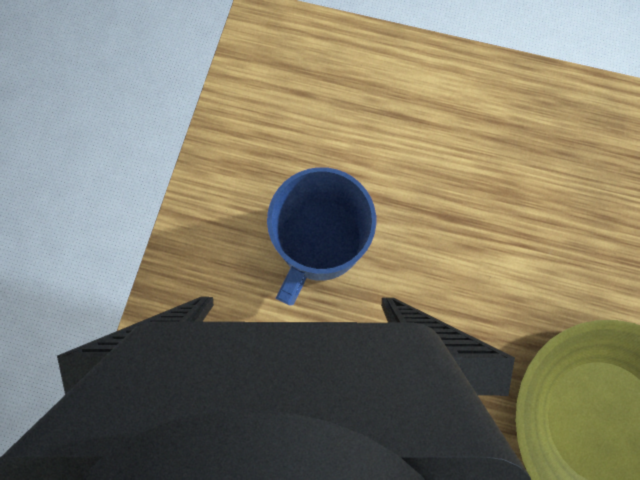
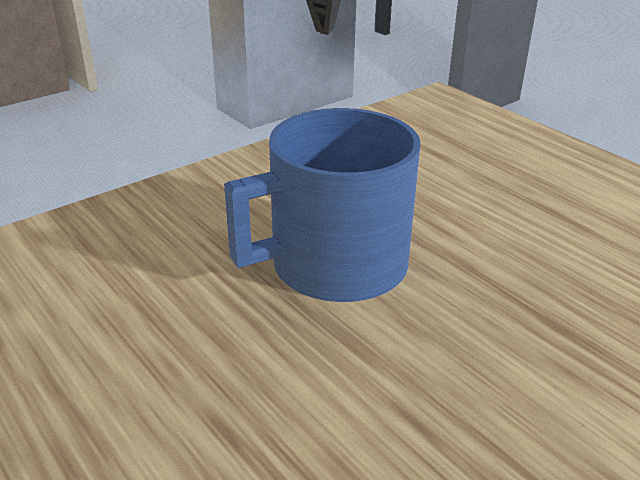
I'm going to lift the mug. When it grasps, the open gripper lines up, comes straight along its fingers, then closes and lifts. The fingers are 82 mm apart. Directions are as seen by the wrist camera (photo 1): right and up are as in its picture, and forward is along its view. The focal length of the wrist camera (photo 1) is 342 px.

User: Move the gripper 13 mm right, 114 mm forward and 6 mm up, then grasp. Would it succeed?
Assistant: Yes

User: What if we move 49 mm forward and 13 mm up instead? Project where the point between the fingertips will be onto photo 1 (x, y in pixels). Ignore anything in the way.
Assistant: (302, 266)

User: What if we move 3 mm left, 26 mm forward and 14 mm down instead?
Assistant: (294, 318)
